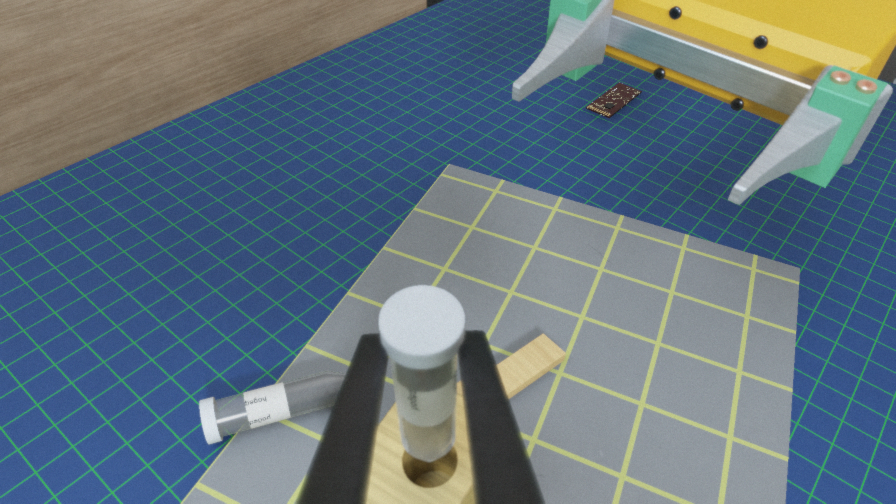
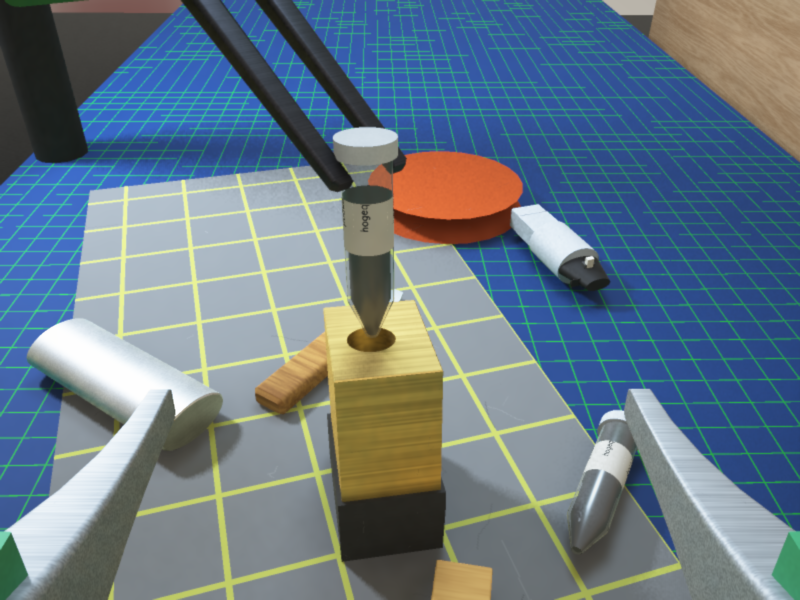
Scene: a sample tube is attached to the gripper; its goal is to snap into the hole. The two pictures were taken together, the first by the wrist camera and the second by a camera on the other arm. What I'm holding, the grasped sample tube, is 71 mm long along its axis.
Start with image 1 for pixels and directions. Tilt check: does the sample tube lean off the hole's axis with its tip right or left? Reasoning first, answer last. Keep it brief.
Tip at (429, 455)
50 mm back along its center line: (424, 368)
If it were straight, that would be at (418, 375)
The difference has a component of 6.8 px right
At about 3.98 px/mm, that's 6.8 / 3.98 = 1.7 mm
Its back end leans asin(1.7 / 50) = 2° that way, so its tip points left
Final answer: left
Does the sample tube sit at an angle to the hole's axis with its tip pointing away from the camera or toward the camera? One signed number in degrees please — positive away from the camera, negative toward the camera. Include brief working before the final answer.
If it were straight, the sample tube would be seen about 23° from end-on
It's seen about 25° from end-on
Its back end leans 25 - 23 = 2° away from the camera, so its tip points toward the camera
Final answer: -2
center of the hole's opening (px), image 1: (429, 460)
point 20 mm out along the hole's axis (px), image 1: (426, 432)
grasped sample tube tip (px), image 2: (372, 334)
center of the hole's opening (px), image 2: (371, 339)
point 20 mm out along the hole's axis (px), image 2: (369, 288)
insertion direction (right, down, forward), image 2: [0.01, 0.89, 0.46]
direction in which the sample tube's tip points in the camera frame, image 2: [0.01, 0.86, 0.50]
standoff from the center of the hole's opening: 2.1 mm
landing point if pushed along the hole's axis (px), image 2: (372, 339)
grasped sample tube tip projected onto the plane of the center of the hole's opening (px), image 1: (429, 458)
